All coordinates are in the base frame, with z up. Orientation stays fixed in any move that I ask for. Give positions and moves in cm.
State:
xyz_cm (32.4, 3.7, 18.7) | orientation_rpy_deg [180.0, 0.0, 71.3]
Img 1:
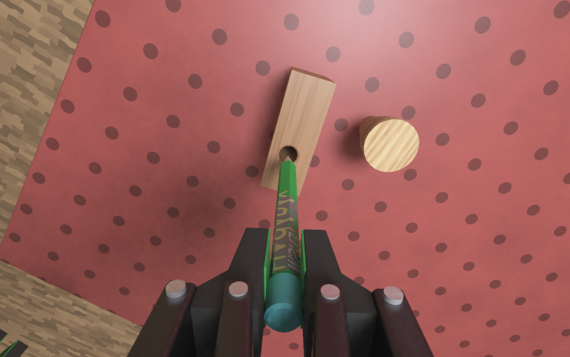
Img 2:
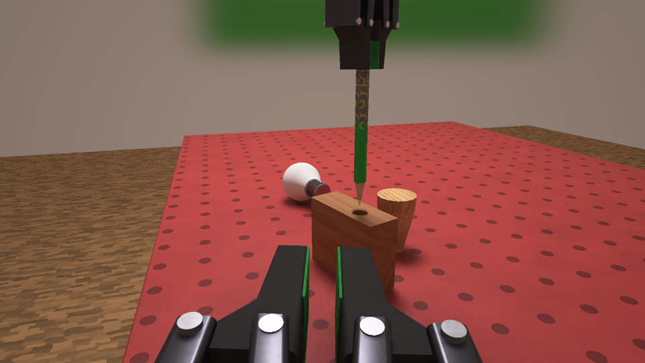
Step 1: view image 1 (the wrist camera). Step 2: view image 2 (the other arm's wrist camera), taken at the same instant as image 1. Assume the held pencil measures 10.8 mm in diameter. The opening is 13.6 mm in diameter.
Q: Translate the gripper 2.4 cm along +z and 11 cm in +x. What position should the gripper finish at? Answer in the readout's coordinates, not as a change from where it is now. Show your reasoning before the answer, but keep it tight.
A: Now at (32.4, 3.7, 18.7)
Move by (11.0, 0.0, 2.4)
x: 32.4 + 11.0 = 43.4
y: 3.7 + 0.0 = 3.7
z: 18.7 + 2.4 = 21.1
So: (43.4, 3.7, 21.1)
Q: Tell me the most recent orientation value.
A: [180.0, 0.0, 71.3]
